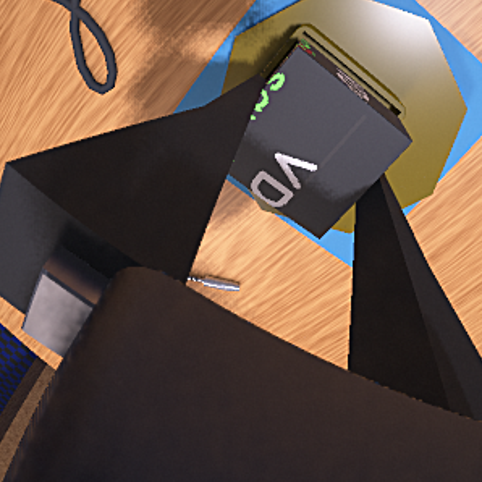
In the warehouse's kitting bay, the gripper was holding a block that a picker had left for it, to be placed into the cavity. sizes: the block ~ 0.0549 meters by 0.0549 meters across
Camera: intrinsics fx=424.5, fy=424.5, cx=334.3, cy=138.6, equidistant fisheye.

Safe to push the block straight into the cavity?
Yes. It's lined up and straight, so guide it straight in.
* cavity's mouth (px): (313, 120)
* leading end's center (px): (311, 125)
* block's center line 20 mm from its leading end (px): (310, 139)
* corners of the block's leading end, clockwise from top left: (302, 37), (398, 117), (320, 203), (226, 133)
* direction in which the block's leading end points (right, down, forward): [-0.02, -0.32, 0.95]

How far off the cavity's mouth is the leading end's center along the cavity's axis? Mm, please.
Hard to tell at this size: roughly 0 to 20 mm. A closer look would help.
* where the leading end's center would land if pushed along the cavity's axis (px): (312, 120)
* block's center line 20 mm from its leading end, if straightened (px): (310, 139)
